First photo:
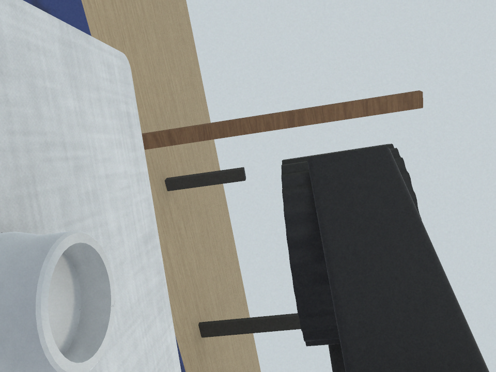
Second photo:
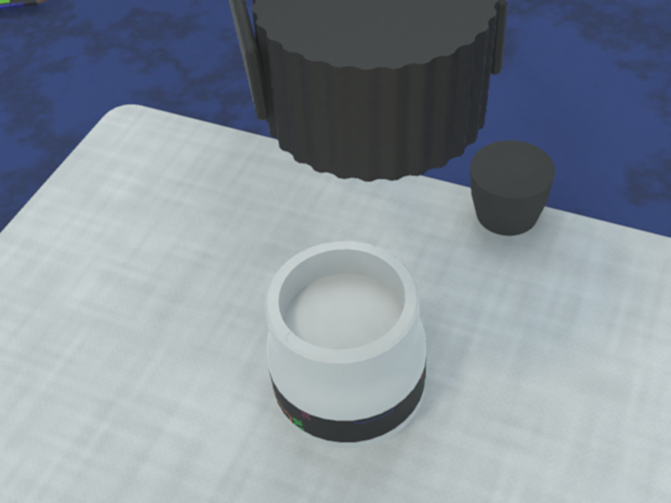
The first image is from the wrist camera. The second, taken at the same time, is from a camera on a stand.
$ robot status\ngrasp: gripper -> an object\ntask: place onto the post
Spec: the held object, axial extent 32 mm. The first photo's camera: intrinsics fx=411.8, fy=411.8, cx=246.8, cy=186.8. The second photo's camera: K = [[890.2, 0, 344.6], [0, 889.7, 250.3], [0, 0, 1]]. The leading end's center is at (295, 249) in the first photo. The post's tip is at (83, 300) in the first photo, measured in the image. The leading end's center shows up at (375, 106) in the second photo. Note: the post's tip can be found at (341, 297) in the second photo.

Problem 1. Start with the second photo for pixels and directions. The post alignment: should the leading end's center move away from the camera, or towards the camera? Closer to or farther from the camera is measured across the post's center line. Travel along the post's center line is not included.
towards

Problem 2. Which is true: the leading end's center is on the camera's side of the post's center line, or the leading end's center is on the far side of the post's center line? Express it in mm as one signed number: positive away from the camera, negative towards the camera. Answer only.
+1.1

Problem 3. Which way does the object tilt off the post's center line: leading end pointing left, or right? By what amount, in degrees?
1° left

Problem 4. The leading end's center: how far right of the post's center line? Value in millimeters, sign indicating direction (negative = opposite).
+12.9

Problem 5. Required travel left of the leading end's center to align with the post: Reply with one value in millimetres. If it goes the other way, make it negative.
+12.9

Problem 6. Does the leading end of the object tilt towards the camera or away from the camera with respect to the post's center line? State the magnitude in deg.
2° towards

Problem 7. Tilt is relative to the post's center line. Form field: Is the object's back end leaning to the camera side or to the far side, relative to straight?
The back end leans 2° to the far side.

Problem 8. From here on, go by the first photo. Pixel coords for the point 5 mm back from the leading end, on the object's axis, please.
(312, 247)

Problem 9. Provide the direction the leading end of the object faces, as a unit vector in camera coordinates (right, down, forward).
[-0.98, 0.14, 0.16]

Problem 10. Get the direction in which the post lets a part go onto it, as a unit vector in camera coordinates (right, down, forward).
[-0.98, 0.13, 0.13]

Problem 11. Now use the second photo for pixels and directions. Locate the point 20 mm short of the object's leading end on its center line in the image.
(374, 39)

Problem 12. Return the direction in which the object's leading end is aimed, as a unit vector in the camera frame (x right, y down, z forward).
[0.03, 0.68, 0.73]

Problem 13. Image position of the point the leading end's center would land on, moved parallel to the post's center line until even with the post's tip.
(382, 291)

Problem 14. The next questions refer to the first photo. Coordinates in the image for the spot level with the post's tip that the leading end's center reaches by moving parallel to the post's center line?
(68, 275)

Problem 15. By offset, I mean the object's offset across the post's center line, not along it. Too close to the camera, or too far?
Too close.

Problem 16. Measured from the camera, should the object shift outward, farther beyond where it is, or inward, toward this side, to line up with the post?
Outward
